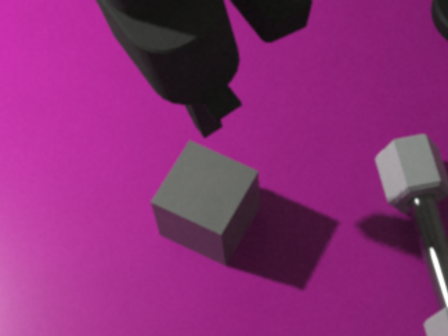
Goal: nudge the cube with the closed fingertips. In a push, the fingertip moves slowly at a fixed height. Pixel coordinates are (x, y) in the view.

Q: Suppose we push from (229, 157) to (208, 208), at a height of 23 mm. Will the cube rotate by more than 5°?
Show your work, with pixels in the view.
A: In the view, it goes mostly down.
The center of mass is at (207, 204). Projected to the push's height, it's at (208, 208).
The push's line passes through the center of mass.
Pushing down, through the center of mass, slides it with almost no turn.
Answer: No
